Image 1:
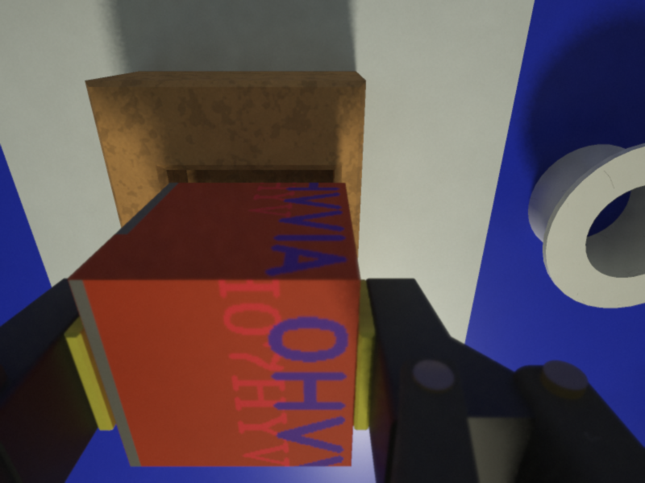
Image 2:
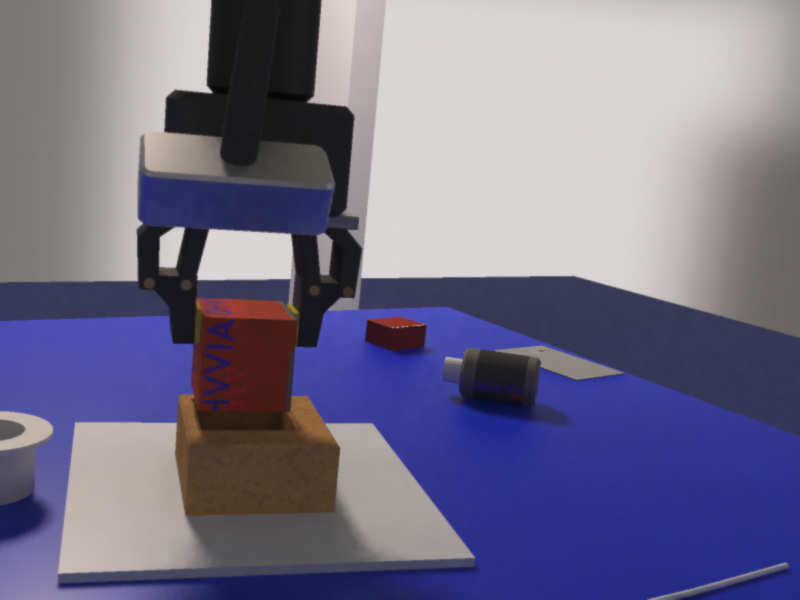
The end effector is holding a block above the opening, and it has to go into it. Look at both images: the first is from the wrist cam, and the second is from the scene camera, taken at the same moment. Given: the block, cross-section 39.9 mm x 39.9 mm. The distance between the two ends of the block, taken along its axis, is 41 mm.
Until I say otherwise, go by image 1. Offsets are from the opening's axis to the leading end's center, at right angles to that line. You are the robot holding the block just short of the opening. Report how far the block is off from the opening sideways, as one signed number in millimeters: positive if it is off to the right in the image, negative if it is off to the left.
+2.7 mm
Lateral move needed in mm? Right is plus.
-2.7 mm
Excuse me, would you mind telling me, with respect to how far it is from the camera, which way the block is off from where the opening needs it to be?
Too near the camera
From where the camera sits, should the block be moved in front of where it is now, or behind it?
behind
